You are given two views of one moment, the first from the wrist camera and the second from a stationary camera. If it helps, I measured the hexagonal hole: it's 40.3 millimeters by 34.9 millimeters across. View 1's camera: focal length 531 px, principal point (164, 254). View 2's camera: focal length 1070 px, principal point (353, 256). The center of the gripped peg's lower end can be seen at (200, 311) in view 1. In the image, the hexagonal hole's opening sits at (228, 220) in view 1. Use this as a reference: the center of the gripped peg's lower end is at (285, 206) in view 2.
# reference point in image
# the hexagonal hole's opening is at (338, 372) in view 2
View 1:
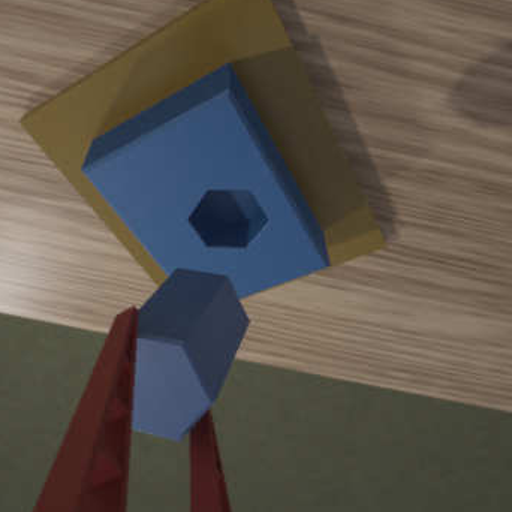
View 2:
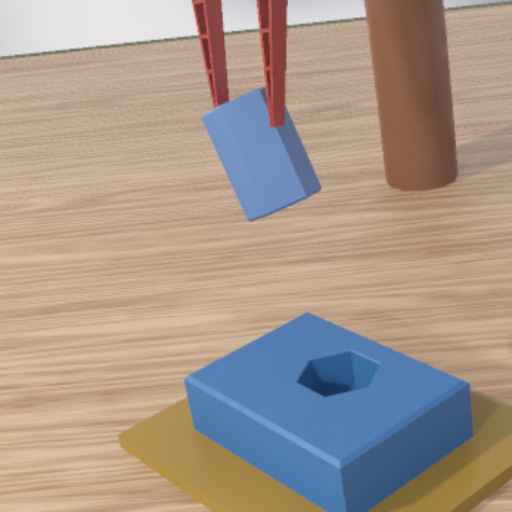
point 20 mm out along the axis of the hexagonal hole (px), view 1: (228, 245)
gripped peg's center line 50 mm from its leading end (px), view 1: (152, 384)
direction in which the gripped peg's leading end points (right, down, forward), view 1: [0.33, -0.31, 0.89]
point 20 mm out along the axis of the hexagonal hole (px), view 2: (333, 335)
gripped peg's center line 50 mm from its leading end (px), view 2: (240, 104)
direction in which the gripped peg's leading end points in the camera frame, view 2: [0.40, 0.91, 0.11]
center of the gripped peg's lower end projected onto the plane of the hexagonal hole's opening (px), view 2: (308, 357)
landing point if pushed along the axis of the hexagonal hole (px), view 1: (207, 188)
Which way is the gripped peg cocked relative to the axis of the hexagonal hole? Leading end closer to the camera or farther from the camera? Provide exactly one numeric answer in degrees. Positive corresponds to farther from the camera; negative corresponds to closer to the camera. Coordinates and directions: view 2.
-20
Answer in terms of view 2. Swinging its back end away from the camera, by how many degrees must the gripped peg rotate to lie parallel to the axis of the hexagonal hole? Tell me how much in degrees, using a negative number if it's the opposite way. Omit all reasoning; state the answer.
-20
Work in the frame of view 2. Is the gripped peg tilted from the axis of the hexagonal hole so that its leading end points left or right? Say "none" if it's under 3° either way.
right
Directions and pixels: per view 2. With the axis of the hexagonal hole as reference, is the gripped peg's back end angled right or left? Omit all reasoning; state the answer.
left
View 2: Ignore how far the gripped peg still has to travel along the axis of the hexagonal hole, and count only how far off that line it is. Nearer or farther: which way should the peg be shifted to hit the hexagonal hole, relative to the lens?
Nearer
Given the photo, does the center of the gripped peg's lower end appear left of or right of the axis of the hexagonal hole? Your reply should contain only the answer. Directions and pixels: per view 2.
left
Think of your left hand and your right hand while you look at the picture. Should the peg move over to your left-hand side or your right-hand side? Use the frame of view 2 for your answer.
It should move over to the right-hand side.
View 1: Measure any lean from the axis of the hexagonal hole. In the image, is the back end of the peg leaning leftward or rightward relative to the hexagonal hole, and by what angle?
Leftward, 13°
